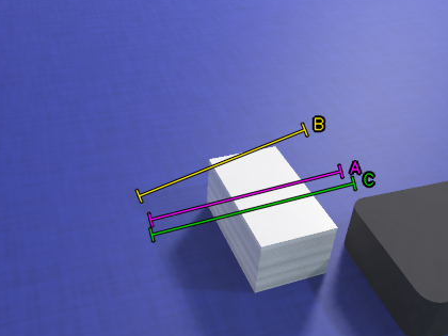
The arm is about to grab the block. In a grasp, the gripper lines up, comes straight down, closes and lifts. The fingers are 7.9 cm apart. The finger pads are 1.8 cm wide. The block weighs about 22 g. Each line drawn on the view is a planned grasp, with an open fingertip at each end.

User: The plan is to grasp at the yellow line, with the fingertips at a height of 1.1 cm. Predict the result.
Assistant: It slips out as the fingers close.
